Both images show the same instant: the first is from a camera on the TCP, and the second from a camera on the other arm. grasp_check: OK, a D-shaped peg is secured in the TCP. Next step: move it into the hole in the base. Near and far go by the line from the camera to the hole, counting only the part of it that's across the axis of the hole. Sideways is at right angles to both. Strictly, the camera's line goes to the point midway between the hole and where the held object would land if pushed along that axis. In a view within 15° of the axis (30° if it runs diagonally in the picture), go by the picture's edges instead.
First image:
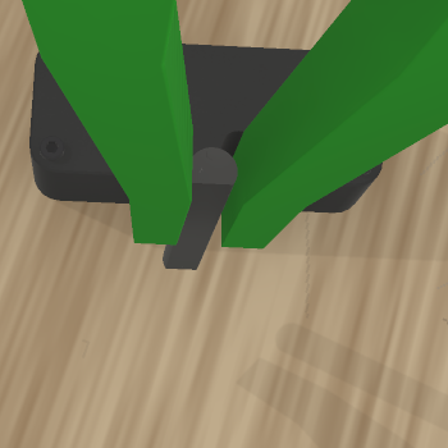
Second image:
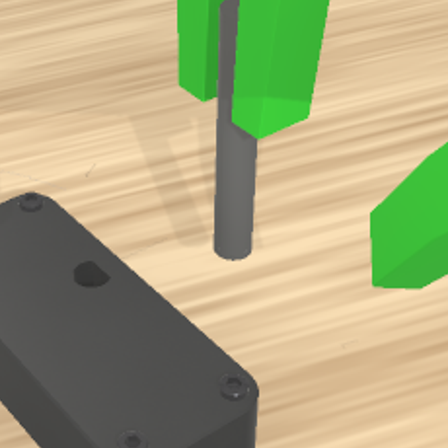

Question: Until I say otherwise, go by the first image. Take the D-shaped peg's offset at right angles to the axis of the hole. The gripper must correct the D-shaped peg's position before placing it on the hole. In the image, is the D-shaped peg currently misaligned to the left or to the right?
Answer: To the left
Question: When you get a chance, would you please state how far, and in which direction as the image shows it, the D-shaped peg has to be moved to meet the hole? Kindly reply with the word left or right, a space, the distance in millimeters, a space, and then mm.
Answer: right 3.5 mm
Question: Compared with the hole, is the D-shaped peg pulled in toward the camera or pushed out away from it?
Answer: Pulled in
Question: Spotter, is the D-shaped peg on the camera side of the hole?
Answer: Yes
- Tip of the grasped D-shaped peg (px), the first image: [181, 258]
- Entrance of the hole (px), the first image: [239, 147]
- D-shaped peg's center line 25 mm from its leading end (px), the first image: [192, 227]
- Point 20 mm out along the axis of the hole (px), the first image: [252, 114]
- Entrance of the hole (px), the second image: [91, 274]
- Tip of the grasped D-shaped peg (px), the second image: [232, 247]
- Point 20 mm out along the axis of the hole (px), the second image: [87, 201]
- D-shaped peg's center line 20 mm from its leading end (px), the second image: [235, 174]
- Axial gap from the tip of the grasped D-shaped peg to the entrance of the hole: 0.0017 m
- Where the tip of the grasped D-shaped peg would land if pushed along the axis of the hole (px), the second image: [232, 253]
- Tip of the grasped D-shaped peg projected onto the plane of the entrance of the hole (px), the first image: [180, 260]
